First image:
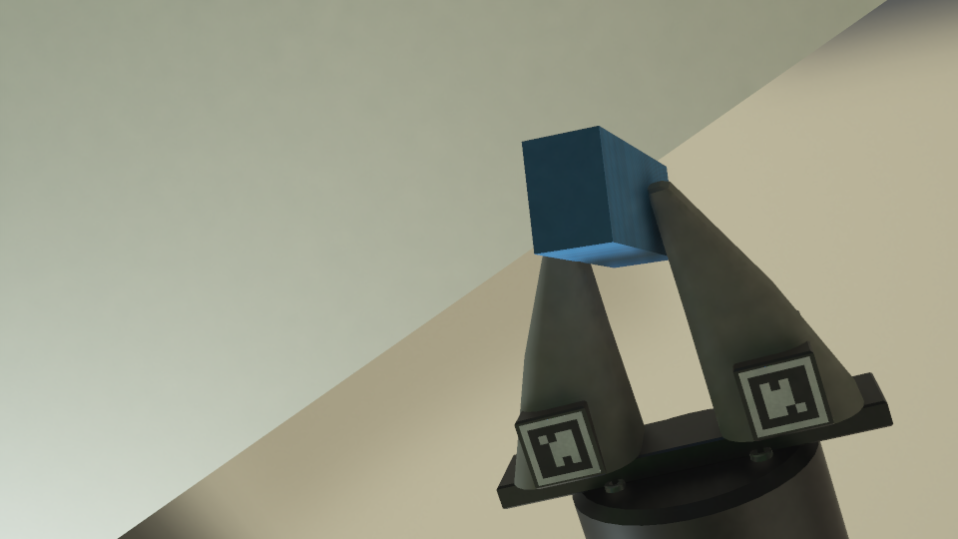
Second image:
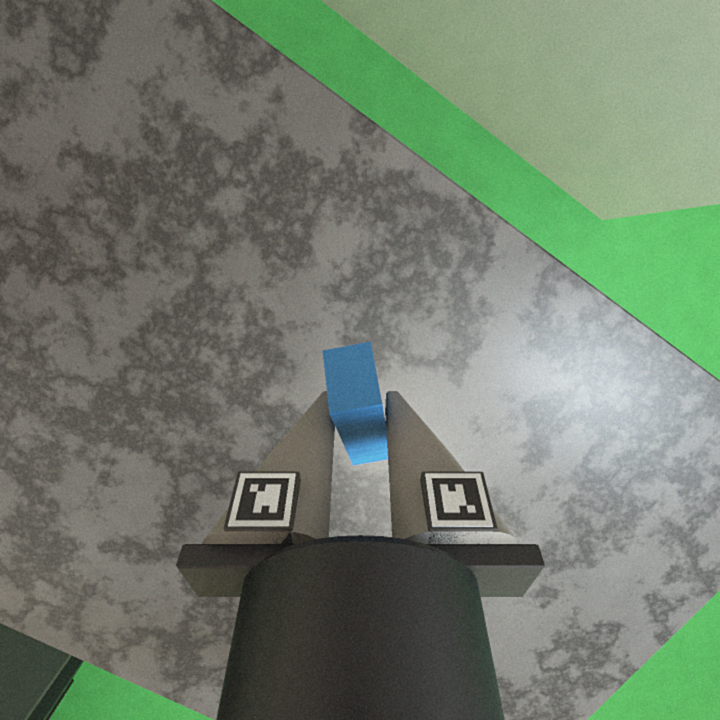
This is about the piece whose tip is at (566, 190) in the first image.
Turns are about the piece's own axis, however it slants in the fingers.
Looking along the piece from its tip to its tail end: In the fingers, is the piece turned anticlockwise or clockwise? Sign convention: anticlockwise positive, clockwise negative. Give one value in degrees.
-8
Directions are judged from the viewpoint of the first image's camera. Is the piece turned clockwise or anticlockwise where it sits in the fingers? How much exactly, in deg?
8 degrees clockwise
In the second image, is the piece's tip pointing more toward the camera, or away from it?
Away
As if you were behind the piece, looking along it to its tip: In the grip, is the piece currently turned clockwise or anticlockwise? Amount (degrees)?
8 degrees anticlockwise
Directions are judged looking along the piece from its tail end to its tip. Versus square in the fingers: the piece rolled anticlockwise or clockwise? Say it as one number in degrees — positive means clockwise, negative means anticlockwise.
-8
